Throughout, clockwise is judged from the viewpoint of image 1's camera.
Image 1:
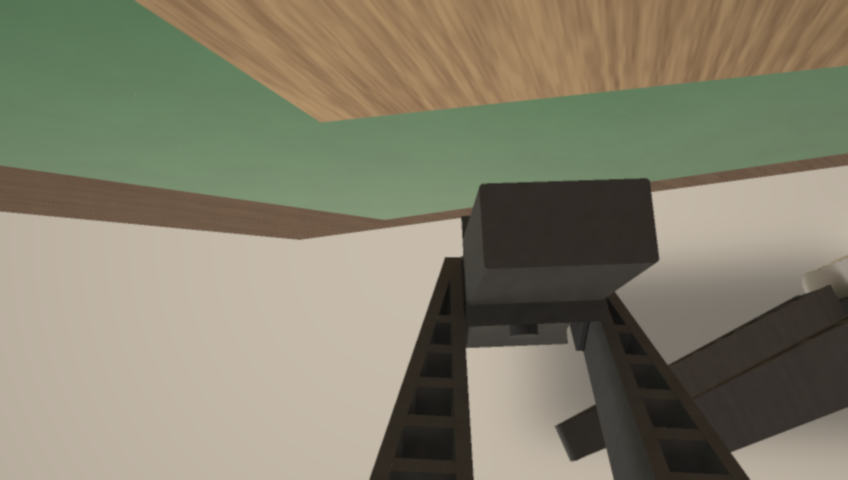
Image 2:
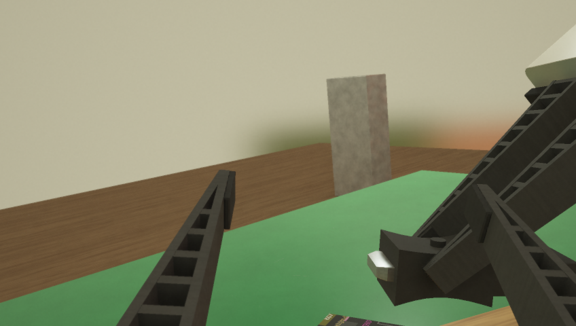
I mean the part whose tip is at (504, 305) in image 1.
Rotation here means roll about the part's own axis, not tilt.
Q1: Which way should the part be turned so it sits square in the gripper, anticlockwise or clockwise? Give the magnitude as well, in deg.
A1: 5 deg clockwise
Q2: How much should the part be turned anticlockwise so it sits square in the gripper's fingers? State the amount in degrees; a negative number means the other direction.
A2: -5
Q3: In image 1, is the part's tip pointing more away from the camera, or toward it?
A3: Away
